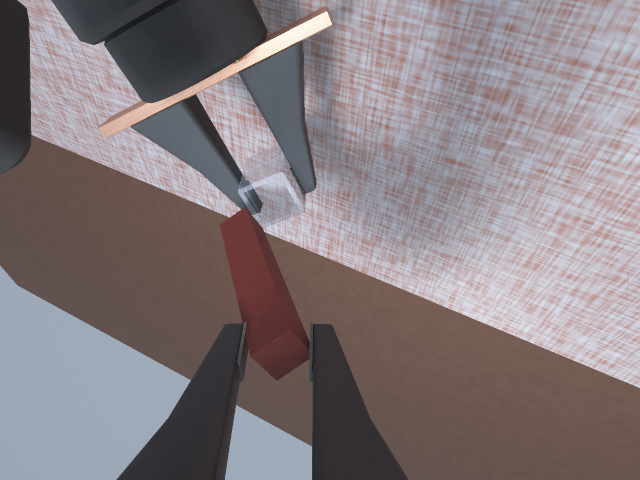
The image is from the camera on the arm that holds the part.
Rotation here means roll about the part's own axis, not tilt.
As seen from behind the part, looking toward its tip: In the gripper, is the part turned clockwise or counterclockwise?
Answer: Counterclockwise

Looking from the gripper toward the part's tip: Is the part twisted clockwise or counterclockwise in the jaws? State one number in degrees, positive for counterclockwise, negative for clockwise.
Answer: 31

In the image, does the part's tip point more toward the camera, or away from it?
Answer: Away

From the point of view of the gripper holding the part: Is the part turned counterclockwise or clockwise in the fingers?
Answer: Counterclockwise

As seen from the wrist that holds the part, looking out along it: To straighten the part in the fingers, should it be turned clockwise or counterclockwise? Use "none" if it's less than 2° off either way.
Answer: Clockwise
